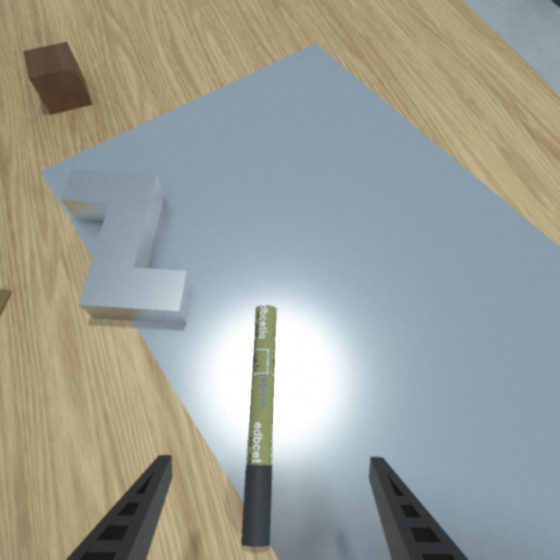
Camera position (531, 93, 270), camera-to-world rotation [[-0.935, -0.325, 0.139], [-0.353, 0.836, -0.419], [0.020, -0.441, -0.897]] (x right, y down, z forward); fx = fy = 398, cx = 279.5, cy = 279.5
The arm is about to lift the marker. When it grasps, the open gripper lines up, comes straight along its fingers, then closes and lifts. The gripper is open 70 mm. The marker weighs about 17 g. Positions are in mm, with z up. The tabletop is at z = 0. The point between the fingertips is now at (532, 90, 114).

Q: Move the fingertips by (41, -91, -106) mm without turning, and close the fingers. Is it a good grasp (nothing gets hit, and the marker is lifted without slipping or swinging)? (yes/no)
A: yes

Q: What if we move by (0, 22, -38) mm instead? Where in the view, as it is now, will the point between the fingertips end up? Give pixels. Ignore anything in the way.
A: (251, 523)

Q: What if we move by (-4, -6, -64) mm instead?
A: (283, 460)

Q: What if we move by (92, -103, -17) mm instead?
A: (180, 201)

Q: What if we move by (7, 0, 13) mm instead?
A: (250, 456)

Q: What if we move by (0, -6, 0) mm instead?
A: (277, 449)

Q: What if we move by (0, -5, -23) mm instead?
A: (276, 454)

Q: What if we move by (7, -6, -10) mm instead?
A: (260, 443)
